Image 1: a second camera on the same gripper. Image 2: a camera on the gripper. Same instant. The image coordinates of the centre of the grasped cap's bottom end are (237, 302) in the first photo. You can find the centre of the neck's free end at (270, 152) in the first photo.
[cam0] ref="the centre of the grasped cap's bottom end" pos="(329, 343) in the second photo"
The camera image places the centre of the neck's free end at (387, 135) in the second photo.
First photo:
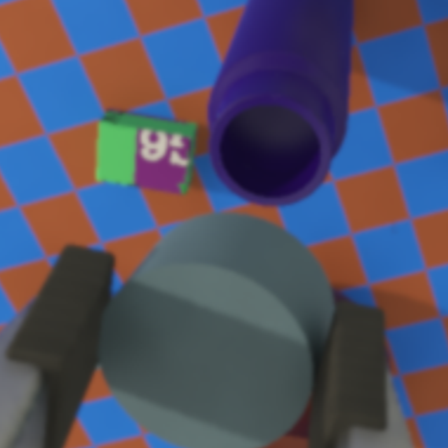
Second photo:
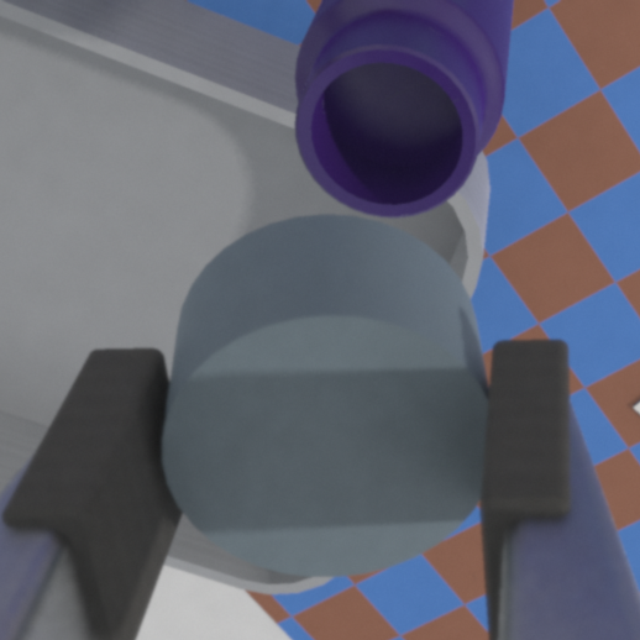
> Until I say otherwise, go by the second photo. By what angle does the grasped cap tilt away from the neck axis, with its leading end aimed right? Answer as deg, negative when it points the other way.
-9
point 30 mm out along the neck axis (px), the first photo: (251, 238)
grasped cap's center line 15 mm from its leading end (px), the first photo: (204, 362)
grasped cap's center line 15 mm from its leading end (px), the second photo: (332, 451)
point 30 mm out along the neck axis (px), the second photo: (354, 255)
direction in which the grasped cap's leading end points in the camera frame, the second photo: [-0.14, -0.56, 0.81]
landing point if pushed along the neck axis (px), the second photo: (387, 134)
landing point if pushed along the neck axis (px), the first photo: (270, 153)
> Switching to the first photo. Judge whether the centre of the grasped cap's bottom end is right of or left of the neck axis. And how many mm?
0.0 mm
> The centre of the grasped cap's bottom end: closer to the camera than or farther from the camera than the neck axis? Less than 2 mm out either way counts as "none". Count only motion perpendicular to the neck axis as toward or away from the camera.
none
